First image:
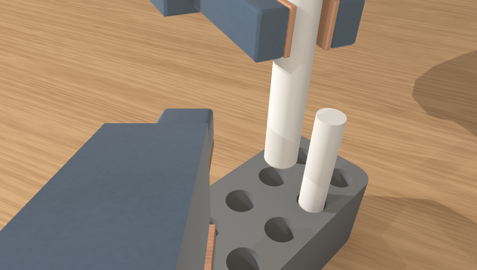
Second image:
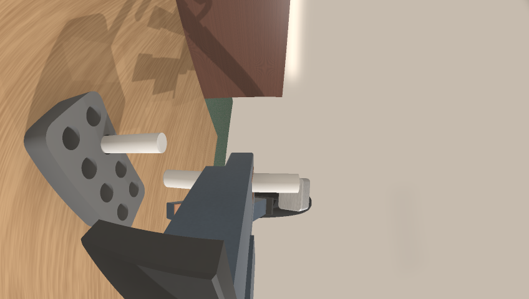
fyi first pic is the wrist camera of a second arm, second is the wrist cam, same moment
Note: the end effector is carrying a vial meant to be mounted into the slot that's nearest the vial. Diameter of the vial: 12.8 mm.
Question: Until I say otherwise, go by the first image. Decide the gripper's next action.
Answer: Move the vial 0.0047 m to the right and 0.0035 m further from the camera. Then push it straight in.
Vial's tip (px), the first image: x=280, y=159
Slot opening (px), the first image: x=280, y=229
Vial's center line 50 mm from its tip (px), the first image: x=295, y=37
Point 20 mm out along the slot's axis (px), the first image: x=285, y=198
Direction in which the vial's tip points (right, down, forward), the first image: [-0.03, 0.79, 0.61]
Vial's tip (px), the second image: x=166, y=178
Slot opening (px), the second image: x=121, y=168
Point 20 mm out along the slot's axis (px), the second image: x=139, y=169
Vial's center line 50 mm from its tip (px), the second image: x=233, y=181
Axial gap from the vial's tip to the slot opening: 0.0440 m
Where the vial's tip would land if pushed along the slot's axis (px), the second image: x=122, y=175
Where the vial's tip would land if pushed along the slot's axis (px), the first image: x=269, y=233
